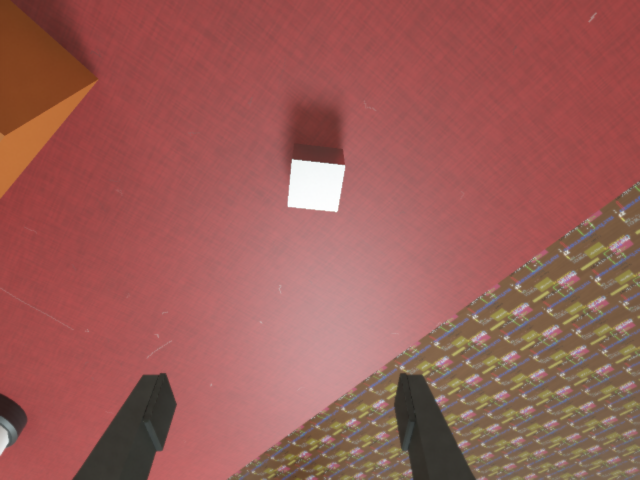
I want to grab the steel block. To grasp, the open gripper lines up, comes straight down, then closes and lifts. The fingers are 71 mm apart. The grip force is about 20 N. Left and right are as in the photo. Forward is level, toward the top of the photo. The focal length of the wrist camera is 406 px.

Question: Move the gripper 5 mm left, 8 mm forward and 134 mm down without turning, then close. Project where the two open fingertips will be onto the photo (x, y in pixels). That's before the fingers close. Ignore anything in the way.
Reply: (229, 174) and (353, 174)

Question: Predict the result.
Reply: It's held firmly, and lifts cleanly.
